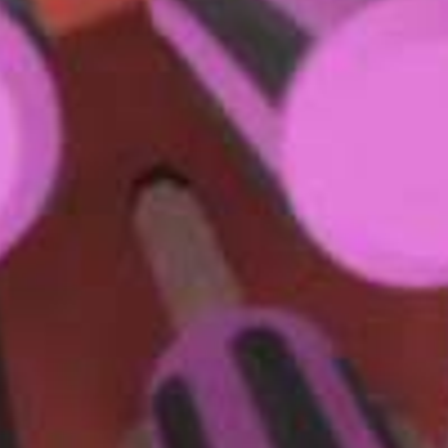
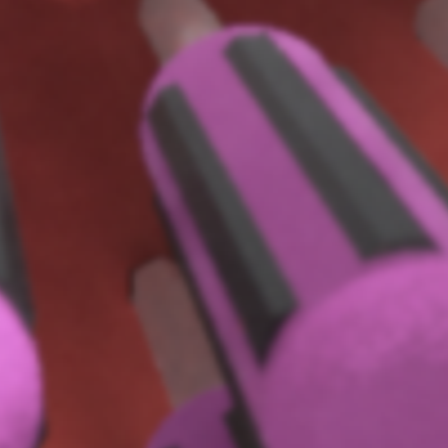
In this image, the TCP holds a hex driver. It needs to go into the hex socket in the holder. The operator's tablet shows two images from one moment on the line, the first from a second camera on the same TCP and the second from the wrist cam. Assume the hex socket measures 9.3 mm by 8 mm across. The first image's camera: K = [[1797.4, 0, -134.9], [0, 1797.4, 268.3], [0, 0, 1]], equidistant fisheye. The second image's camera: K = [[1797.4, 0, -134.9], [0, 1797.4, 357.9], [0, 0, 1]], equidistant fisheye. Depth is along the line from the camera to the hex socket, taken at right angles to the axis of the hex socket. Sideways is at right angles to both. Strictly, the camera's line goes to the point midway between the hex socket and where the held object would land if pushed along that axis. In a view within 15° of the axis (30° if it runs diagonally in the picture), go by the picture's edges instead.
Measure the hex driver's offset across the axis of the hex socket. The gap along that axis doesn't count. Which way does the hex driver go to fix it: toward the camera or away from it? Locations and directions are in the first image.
Toward the camera, 1.0 mm.
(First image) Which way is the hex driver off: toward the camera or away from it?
Away from the camera, 1.0 mm.
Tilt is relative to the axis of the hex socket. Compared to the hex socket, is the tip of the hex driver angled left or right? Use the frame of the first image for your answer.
Right.
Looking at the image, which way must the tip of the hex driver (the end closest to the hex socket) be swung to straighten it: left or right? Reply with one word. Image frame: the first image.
left
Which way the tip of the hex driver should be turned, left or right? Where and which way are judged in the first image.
It should be turned to the left.
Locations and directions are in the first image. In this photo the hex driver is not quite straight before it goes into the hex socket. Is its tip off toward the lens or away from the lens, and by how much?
Toward the lens, 2°
